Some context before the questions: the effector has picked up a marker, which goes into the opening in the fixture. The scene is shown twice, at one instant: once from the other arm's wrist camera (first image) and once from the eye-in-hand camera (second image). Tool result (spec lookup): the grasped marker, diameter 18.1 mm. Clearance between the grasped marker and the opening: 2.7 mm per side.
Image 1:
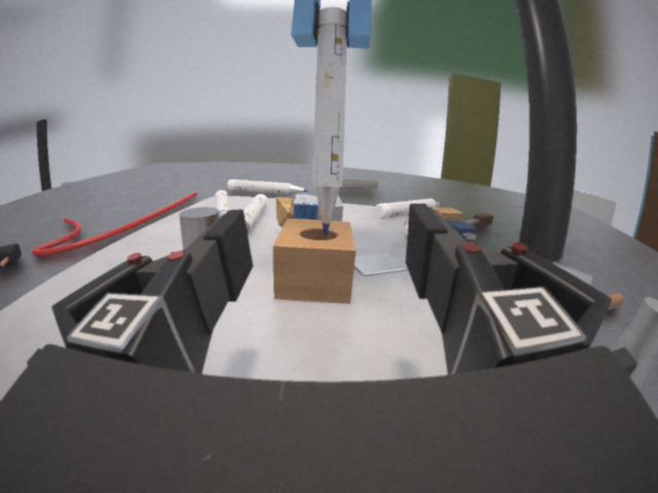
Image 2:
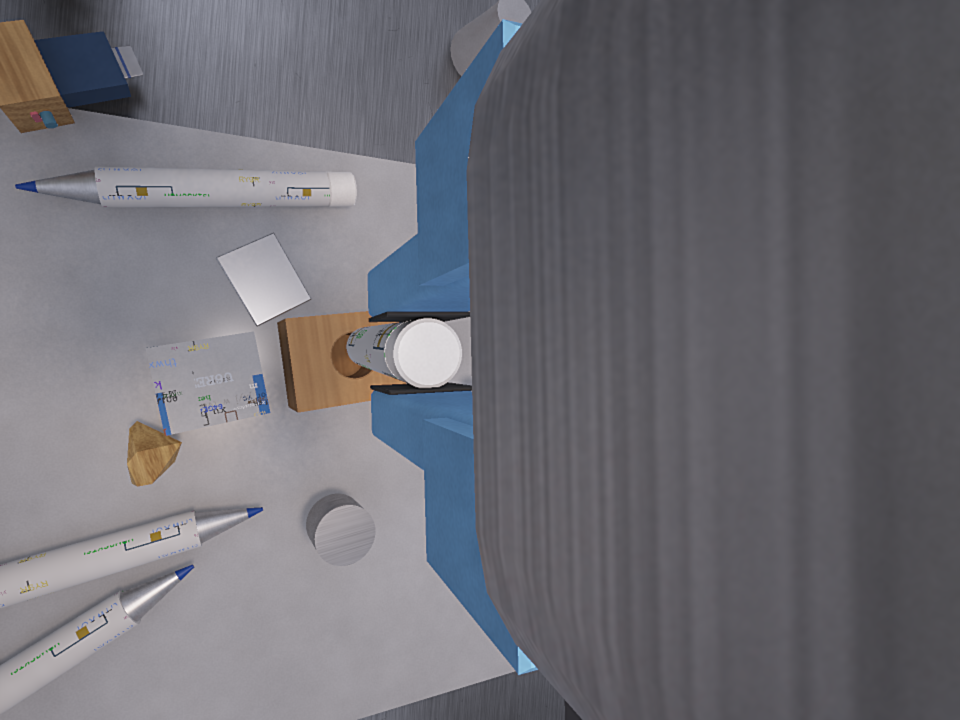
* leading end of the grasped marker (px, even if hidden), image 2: x=358, y=345
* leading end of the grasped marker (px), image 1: x=325, y=235
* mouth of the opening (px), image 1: x=318, y=233
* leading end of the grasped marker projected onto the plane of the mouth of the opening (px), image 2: x=358, y=345
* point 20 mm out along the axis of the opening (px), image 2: x=365, y=355
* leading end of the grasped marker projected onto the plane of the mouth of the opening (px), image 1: x=325, y=235
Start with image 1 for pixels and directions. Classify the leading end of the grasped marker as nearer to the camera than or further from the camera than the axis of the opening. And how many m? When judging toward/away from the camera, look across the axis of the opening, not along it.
nearer, 0.0024 m
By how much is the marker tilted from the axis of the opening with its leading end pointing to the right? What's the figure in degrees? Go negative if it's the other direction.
1
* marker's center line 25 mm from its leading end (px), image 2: x=365, y=346
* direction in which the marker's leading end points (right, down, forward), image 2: [-0.33, -0.04, 0.94]
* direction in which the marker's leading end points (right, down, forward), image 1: [-0.03, 0.97, 0.26]
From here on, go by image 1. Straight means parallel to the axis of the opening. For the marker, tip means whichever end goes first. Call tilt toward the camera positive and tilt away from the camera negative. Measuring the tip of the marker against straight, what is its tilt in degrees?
+8°
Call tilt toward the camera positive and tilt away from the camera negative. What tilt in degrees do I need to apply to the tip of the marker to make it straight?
-8°
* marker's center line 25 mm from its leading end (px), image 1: x=327, y=194
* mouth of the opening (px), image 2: x=355, y=355
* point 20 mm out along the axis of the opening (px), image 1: x=319, y=202
